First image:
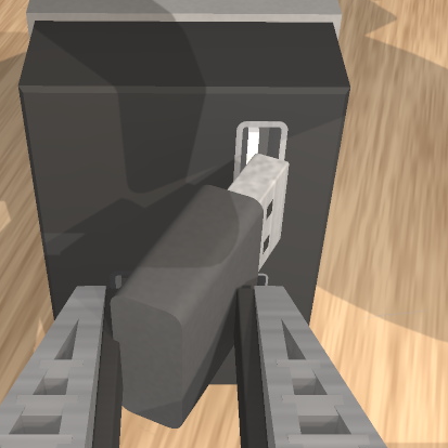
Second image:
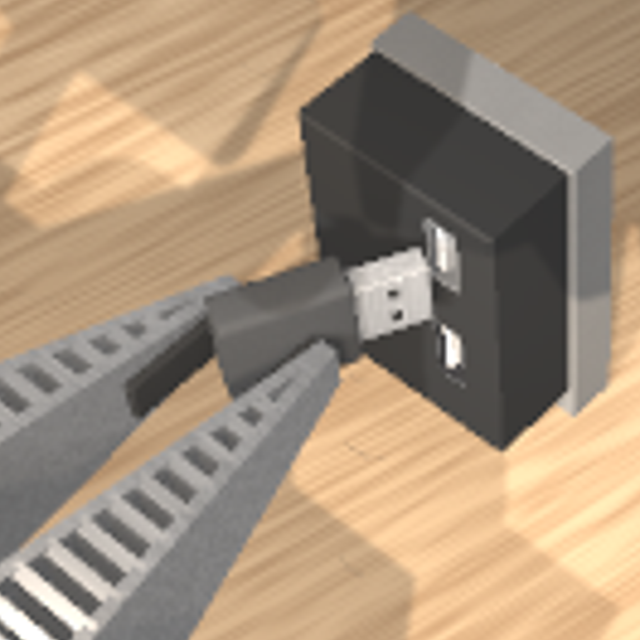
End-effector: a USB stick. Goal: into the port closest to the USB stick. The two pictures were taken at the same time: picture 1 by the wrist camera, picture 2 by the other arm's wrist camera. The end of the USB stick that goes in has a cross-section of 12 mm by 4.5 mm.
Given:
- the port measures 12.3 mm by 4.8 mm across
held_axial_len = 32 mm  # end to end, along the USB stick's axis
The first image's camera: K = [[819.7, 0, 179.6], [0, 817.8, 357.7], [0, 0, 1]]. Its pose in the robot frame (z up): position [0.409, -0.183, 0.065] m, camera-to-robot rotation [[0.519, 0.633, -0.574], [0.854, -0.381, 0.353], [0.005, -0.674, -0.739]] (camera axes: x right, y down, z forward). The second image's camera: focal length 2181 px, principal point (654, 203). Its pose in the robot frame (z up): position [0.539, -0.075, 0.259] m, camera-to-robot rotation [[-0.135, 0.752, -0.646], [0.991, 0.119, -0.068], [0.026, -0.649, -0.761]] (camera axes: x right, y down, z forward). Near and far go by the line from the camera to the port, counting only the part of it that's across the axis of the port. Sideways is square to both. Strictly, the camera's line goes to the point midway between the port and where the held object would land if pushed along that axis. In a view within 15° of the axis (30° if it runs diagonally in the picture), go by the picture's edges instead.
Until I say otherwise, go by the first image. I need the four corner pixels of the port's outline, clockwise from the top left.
(243, 126), (281, 126), (273, 207), (237, 207)

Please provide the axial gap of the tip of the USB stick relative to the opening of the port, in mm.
4.6

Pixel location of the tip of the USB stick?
(268, 196)

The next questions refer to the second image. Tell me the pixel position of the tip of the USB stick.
(426, 282)

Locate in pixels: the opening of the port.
(442, 256)

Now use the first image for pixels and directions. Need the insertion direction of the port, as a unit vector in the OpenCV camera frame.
[0.00, -0.74, 0.67]

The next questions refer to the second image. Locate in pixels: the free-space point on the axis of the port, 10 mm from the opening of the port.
(396, 296)

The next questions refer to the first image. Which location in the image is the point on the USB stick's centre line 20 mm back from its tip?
(199, 293)

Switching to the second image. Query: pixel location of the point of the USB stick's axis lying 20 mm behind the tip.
(298, 324)

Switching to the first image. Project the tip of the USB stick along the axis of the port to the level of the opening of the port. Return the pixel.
(266, 175)

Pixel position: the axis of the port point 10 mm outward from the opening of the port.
(264, 216)

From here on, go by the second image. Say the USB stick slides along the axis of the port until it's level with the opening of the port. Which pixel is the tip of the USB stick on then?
(447, 264)

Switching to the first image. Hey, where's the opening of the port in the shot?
(258, 168)

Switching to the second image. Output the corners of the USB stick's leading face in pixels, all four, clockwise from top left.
(419, 246), (429, 267), (434, 317), (424, 296)

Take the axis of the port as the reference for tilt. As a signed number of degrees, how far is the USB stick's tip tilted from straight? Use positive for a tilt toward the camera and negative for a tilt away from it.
+14°

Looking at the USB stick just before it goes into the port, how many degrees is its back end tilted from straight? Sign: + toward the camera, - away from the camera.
-14°

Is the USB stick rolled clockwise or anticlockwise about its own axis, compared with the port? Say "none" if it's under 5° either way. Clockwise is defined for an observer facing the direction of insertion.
none

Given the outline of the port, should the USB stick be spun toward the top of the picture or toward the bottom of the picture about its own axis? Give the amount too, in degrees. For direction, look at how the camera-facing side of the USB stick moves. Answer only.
0°
